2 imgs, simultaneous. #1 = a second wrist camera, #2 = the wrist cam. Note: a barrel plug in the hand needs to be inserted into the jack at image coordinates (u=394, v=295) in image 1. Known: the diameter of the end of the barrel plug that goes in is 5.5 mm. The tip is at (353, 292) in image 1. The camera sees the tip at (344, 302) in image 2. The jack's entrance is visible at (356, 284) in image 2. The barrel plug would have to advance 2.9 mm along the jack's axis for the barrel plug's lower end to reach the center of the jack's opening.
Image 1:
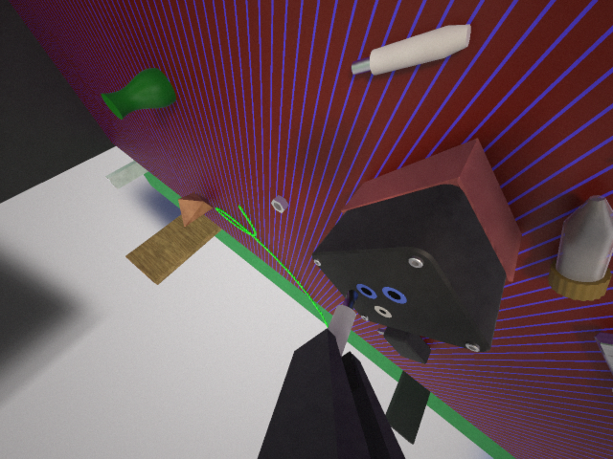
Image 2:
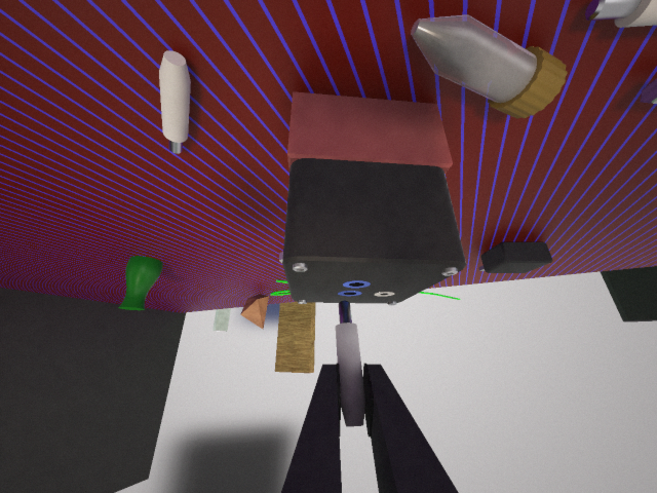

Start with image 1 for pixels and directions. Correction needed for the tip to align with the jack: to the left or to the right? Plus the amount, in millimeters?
16.0 mm right

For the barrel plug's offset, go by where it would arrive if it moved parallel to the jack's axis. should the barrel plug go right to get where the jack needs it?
yes

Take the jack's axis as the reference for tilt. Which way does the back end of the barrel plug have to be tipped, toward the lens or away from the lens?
Away from the lens

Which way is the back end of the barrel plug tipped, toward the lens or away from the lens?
Toward the lens

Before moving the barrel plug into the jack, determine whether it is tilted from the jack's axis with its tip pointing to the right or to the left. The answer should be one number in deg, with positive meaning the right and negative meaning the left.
-9

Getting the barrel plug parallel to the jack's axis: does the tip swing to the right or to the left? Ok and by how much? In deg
9° right

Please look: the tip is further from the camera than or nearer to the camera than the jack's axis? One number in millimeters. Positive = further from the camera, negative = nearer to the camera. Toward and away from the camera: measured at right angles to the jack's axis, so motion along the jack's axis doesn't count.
14.2

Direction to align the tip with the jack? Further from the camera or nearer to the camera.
nearer
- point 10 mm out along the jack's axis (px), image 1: (384, 314)
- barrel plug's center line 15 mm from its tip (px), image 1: (343, 318)
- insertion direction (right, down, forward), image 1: [0.58, -0.66, 0.47]
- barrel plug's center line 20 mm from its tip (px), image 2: (348, 347)
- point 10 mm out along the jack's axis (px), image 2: (357, 310)
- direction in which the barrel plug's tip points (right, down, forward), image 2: [-0.05, -0.82, 0.57]
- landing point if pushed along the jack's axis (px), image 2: (343, 295)
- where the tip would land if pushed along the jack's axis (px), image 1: (356, 287)

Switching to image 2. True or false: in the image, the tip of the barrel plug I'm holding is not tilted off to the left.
False
